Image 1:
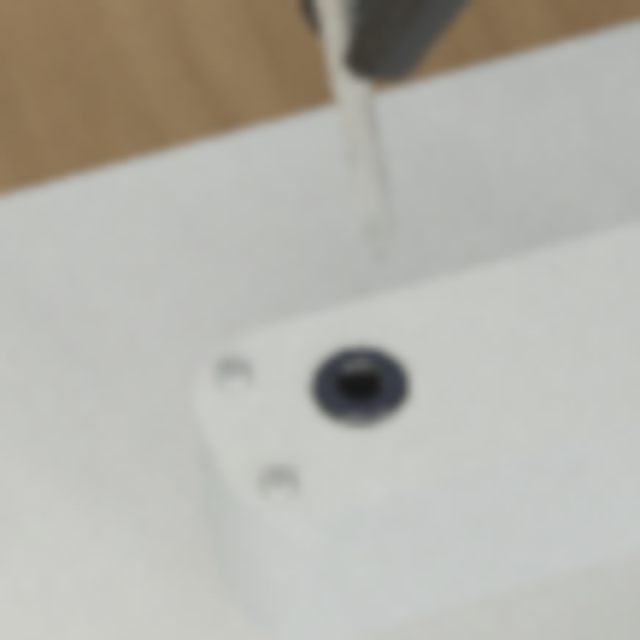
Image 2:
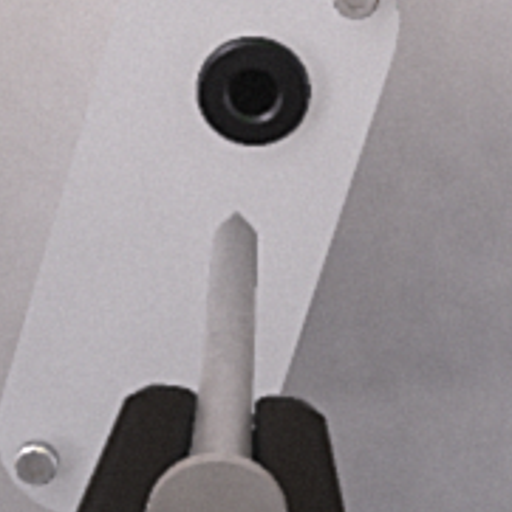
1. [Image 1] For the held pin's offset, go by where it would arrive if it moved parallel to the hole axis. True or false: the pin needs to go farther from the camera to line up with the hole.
False
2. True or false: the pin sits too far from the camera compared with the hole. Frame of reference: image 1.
True
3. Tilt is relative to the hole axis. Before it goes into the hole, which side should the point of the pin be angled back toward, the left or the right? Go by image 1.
It should be angled back toward the left.
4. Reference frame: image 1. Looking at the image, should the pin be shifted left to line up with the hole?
Yes
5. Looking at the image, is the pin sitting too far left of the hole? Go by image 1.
No
